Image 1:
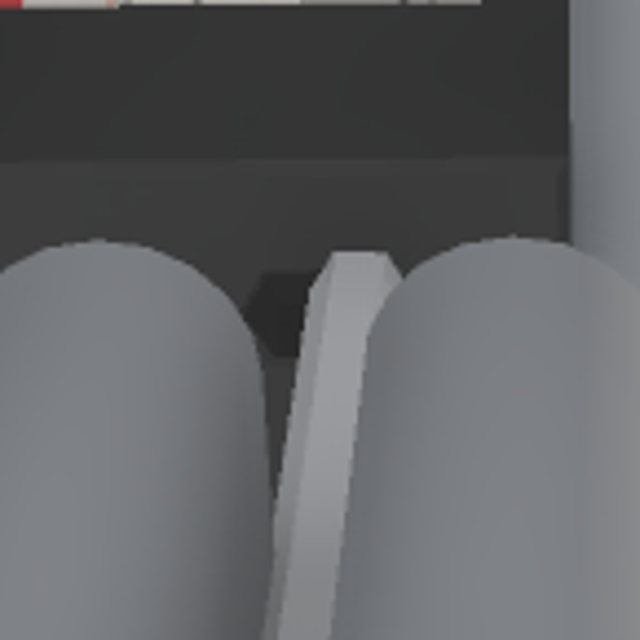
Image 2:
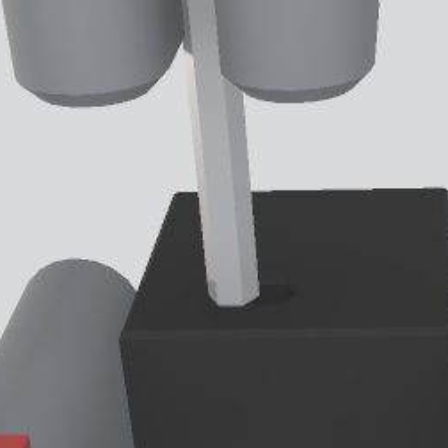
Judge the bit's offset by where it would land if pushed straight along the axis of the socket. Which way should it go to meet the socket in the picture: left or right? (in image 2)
Right
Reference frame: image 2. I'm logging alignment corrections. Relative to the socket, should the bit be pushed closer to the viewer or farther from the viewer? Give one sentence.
It should be pushed farther from the viewer.
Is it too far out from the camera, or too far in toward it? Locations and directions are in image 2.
Too far in toward the camera, 1 mm.
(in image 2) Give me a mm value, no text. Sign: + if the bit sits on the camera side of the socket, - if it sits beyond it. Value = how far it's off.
1
